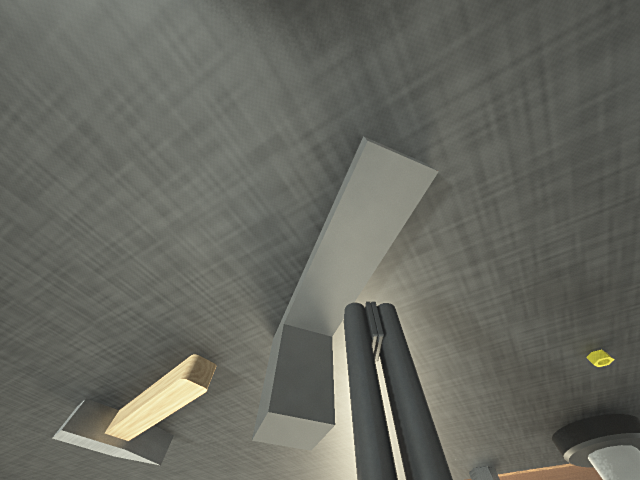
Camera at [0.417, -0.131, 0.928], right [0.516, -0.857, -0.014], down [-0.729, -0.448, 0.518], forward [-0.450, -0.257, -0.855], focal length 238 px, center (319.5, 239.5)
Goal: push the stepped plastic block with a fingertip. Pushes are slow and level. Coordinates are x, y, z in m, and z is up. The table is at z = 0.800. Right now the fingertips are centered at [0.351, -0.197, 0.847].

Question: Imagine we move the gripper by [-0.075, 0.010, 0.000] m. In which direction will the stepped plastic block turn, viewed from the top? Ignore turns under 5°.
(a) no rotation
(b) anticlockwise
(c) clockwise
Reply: a

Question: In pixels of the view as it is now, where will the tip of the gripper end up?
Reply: [282, 380]
